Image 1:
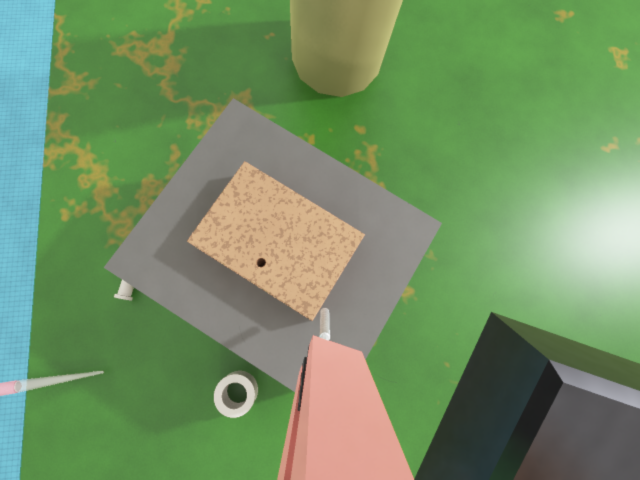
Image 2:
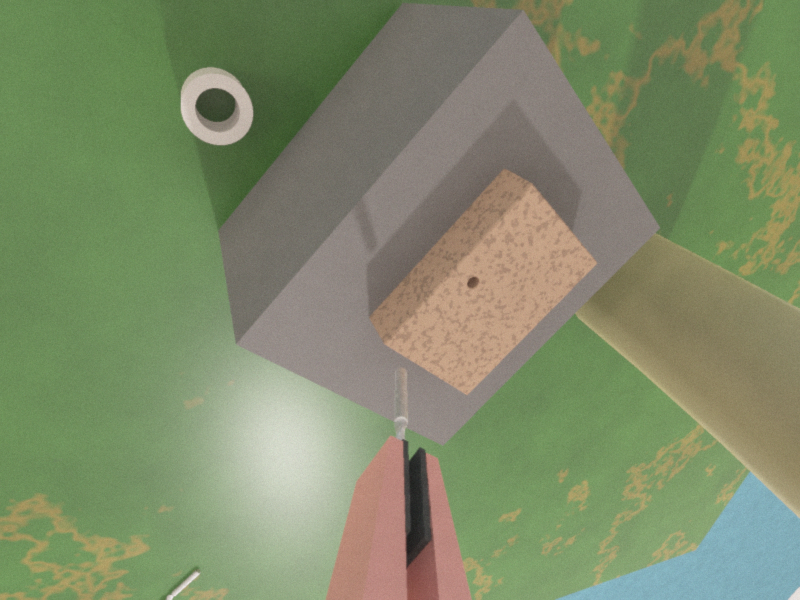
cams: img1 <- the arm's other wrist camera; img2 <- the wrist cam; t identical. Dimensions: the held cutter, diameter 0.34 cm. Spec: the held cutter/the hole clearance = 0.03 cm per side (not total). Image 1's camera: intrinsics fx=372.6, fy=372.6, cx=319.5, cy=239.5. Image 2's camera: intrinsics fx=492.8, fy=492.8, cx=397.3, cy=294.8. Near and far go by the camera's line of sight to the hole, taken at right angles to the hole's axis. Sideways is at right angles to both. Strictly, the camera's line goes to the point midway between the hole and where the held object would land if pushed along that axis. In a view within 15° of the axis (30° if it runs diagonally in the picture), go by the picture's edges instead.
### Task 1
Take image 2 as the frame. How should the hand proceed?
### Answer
Tilt the held cutter's back end 13° to the right and 19° further from the camera, pivoting on its leading end. Shift the held cutter 33.0 mm to the right and 3.9 mm nearer to the camera. Then guide it straight in.
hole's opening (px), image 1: (260, 262)
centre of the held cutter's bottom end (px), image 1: (324, 311)
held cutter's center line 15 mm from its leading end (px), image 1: (324, 327)
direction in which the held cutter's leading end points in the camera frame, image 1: [0.01, -0.17, 0.98]
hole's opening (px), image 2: (473, 282)
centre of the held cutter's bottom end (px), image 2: (400, 371)
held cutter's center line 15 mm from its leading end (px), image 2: (401, 402)
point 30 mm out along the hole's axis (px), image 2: (530, 339)
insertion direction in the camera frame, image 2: [-0.35, -0.49, 0.80]
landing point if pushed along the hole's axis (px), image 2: (392, 356)
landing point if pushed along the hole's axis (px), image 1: (323, 312)
